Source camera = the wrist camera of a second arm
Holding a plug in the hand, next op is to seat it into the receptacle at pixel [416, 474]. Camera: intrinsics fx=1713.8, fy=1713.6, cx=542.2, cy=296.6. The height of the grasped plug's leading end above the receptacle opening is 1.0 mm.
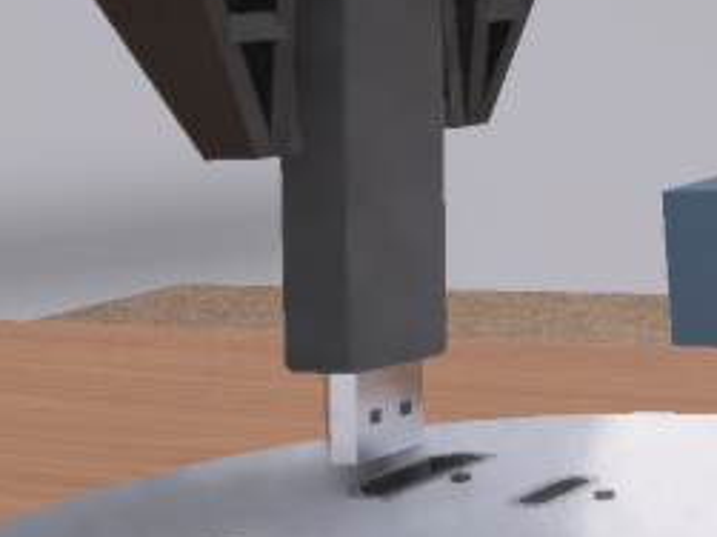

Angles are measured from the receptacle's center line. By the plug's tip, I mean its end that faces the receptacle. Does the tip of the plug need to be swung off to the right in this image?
Yes.

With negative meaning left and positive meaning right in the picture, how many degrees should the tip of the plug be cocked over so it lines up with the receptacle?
4.6°

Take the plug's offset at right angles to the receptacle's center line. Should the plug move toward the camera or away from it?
toward

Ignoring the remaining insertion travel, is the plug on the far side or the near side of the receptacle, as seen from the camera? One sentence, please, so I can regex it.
It is on the far side.

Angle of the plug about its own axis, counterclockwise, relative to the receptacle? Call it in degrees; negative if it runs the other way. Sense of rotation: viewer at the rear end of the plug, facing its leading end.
13.9

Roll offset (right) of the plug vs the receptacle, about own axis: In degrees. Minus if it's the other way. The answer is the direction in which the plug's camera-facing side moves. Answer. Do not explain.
13.9

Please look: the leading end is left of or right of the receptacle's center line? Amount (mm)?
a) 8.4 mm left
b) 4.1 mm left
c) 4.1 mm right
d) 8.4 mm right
b

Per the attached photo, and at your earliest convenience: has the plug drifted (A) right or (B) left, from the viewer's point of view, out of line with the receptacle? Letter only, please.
B

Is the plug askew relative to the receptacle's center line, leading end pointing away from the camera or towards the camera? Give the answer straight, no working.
Towards
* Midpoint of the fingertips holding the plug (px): (355, 140)
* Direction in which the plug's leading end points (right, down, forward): [0.01, 1.00, 0.07]
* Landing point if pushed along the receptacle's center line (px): (372, 464)
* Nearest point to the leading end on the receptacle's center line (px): (415, 464)
